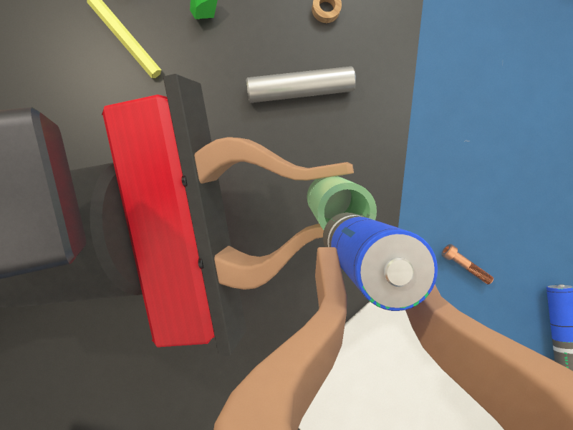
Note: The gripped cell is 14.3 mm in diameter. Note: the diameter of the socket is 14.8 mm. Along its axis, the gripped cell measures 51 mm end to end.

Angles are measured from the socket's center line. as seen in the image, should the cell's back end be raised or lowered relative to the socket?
it should be lowered.
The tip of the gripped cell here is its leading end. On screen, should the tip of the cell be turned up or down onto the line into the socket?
up
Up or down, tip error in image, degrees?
Down 5°
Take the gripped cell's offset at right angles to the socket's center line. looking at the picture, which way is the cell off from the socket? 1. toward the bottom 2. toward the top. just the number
1
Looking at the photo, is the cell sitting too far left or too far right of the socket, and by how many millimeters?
Too far left, 2.0 mm
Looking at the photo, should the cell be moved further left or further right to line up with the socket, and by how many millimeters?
Further right, 2.0 mm
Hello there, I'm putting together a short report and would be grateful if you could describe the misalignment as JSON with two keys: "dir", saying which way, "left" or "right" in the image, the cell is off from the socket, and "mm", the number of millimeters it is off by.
{"dir": "left", "mm": 2.0}
